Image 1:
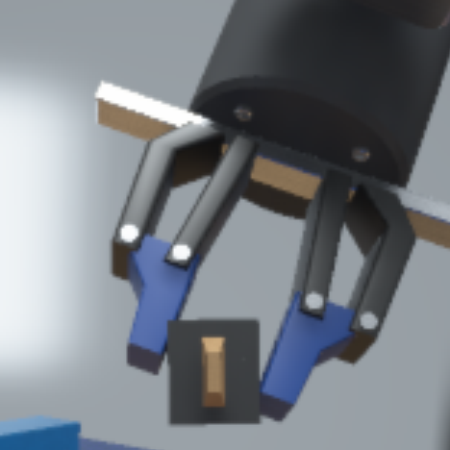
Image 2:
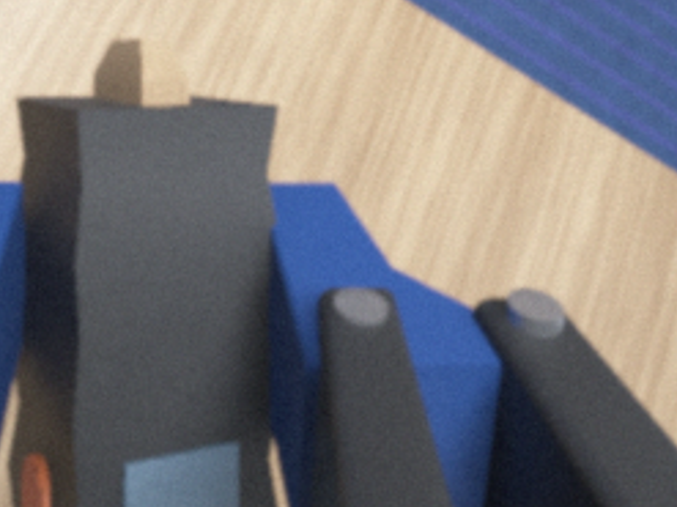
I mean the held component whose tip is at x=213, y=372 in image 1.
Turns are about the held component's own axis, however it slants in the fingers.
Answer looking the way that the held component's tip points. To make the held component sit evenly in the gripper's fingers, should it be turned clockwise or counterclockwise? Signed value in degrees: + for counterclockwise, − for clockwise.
+22

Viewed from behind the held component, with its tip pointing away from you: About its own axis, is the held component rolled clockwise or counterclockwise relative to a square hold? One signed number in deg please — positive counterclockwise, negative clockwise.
-22
